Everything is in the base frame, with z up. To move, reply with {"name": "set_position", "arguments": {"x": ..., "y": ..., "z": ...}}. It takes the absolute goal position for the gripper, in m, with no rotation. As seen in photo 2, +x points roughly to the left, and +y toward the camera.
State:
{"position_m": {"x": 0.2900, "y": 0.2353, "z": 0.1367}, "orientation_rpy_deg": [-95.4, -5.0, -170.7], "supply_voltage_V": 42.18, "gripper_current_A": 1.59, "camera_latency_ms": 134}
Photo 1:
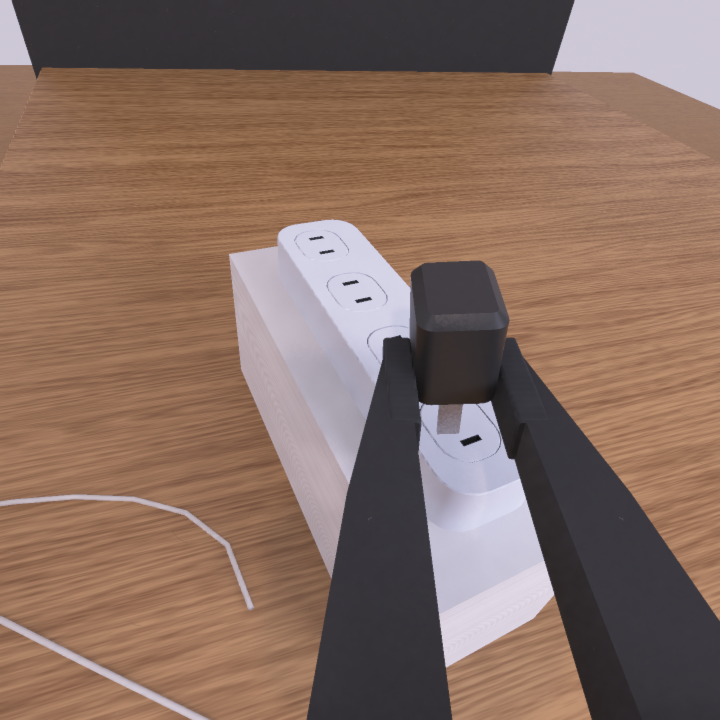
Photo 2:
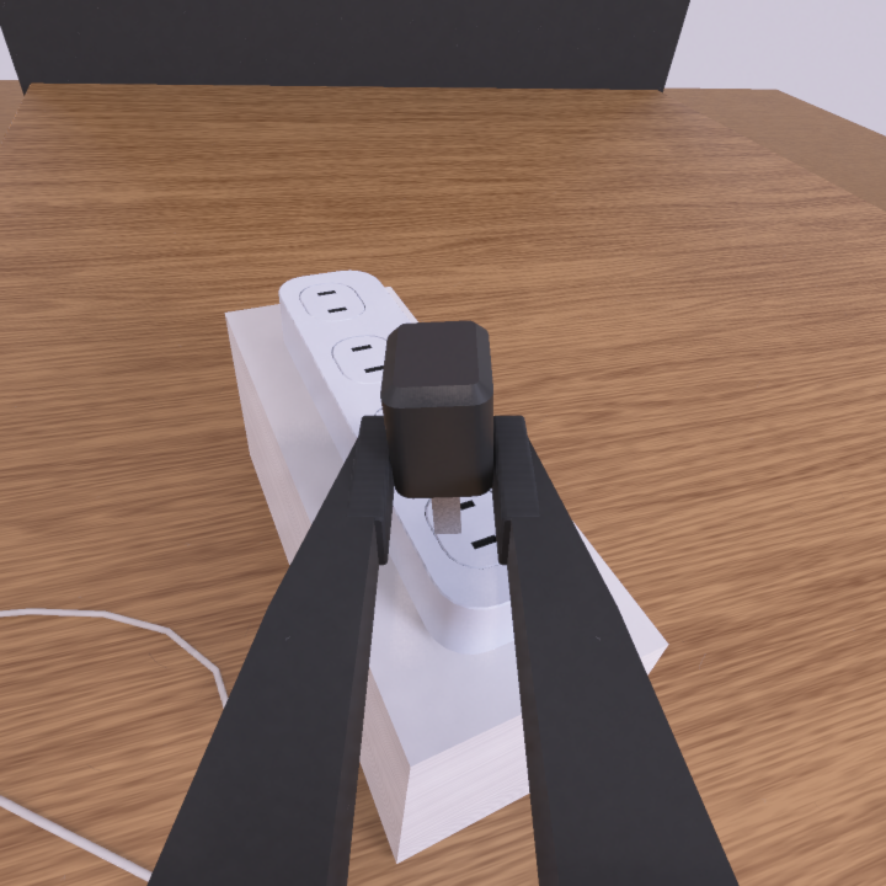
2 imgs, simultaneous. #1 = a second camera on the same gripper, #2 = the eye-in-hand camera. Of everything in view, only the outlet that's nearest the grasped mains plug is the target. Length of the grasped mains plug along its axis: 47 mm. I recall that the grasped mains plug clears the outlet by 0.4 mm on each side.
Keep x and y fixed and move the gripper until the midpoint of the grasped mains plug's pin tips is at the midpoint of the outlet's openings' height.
{"name": "set_position", "arguments": {"x": 0.2900, "y": 0.2353, "z": 0.1261}}
